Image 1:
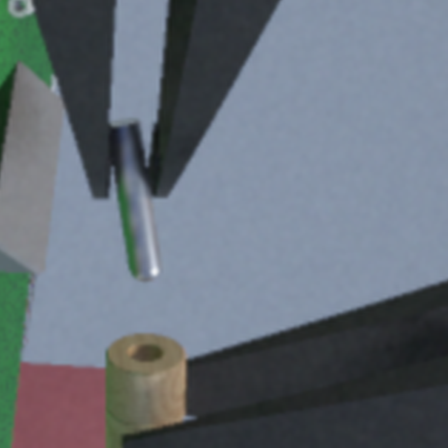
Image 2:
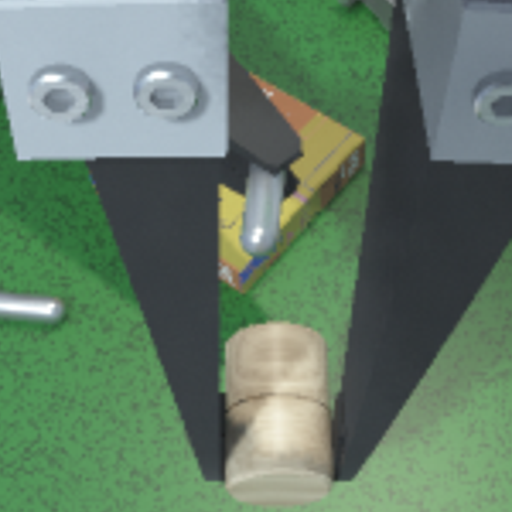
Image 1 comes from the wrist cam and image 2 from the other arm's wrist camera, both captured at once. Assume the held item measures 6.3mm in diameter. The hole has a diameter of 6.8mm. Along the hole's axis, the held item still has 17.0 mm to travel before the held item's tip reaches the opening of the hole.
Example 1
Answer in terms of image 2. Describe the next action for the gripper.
Tilt the held item's rear end 6° left and 9° closer to the camera, pivoting on its tip. Shift the held item 2.8 mm right. Then slide it straight in.
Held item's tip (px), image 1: (147,280)
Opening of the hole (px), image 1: (146,352)
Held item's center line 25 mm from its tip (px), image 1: (127,149)
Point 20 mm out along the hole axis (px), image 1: (147,259)
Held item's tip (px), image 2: (256,253)
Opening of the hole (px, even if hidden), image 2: (276,345)
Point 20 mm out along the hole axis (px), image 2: (273,237)
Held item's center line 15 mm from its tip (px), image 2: (265,187)
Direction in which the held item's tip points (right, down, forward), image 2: [-0.12, 0.86, -0.49]
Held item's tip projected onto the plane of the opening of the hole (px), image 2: (258,345)
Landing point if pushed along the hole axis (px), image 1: (146,359)
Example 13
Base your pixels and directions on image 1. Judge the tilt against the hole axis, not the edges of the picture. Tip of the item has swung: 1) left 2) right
2
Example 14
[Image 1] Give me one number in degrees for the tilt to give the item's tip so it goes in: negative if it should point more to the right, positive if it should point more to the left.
+9°
